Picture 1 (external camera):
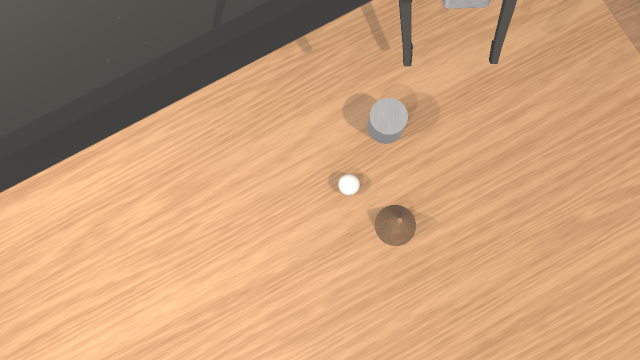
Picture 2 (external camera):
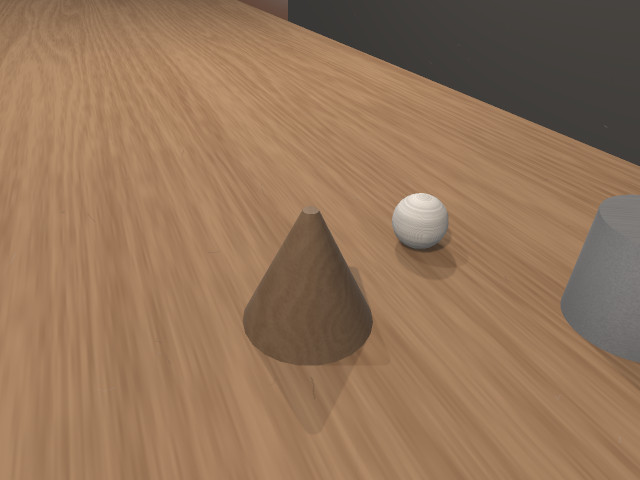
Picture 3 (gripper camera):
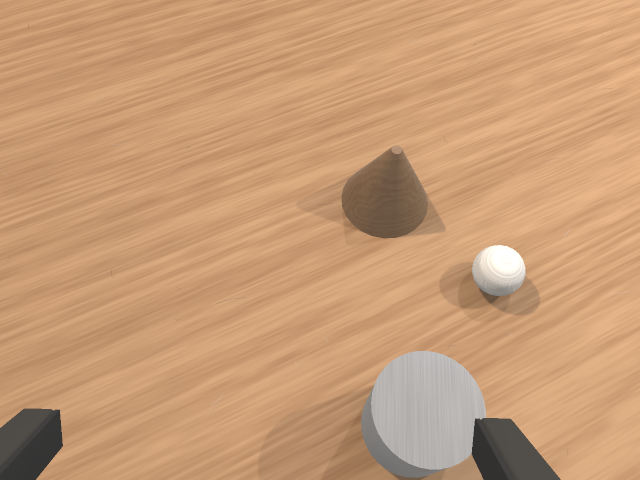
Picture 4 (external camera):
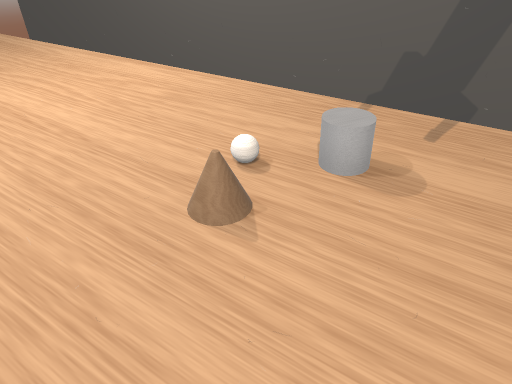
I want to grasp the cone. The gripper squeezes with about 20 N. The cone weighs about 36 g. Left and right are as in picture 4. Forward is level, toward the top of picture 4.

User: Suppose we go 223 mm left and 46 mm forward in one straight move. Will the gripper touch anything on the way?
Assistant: No.
